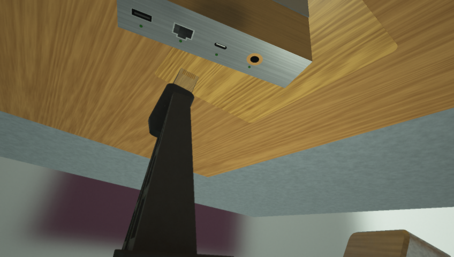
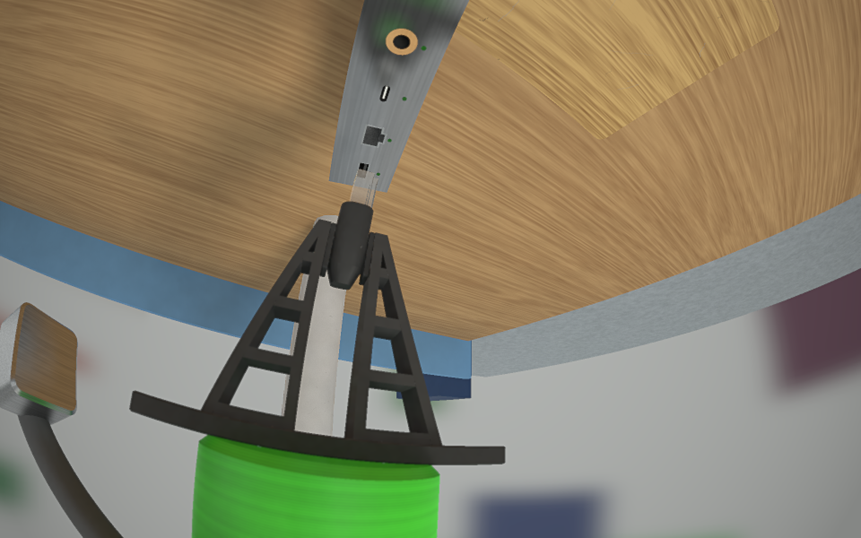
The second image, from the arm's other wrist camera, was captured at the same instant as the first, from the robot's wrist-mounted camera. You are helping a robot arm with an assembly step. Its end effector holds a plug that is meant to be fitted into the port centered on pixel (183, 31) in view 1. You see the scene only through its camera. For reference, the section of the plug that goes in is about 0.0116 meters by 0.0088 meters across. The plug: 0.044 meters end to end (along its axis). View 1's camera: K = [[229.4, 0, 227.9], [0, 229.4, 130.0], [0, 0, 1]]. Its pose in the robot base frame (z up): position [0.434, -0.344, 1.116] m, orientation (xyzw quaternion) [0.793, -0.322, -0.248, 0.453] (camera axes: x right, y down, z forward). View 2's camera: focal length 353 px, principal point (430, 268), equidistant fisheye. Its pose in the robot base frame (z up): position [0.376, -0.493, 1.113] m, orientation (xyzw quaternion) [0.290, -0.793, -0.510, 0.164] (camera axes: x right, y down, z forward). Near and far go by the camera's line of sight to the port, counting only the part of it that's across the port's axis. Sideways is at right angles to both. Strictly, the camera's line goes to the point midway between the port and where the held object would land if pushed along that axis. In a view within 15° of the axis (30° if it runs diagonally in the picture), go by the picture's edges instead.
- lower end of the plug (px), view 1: (188, 75)
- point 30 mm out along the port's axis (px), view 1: (173, 65)
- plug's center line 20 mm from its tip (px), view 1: (176, 99)
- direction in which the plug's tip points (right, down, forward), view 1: [0.24, -0.81, 0.54]
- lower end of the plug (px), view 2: (364, 177)
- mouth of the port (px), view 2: (372, 136)
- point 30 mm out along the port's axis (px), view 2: (362, 184)
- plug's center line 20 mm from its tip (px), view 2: (353, 223)
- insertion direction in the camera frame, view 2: [0.04, -0.90, 0.43]
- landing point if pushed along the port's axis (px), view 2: (375, 120)
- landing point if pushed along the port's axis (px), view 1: (198, 36)
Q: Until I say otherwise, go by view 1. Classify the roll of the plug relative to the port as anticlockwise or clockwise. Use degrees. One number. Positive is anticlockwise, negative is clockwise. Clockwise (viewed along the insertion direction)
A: -3
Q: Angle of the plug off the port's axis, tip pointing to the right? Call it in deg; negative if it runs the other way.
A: 9
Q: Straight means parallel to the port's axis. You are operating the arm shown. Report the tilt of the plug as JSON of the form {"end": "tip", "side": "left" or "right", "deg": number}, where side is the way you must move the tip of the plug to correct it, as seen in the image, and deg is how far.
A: {"end": "tip", "side": "left", "deg": 9}
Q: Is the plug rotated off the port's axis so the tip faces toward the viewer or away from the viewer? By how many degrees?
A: away, 3°
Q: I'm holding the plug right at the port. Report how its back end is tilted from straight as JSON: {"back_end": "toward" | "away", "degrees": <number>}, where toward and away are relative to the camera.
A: {"back_end": "toward", "degrees": 3}
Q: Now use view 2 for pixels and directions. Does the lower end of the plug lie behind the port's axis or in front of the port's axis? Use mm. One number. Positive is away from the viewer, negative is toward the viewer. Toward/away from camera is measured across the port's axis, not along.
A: -10
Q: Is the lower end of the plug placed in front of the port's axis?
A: yes
